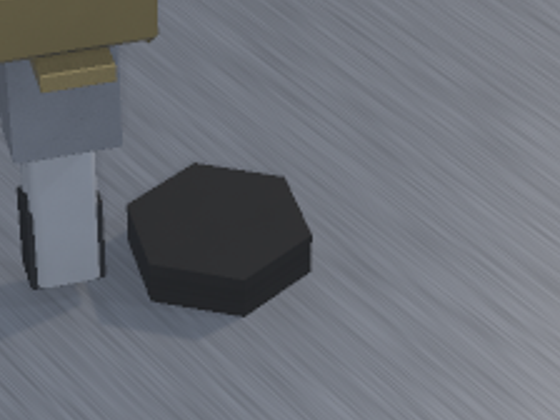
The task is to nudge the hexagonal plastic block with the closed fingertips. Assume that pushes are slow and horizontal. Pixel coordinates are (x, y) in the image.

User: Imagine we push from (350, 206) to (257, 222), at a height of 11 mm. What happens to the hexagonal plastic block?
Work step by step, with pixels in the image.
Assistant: In the image, it goes mostly left.
The center of mass is at (218, 238). Projected to the push's height, it's at (218, 229).
The push's line passes through the center of mass.
Pushing left, through the center of mass, slides it with almost no turn.
Answer: It slides along with almost no turn.
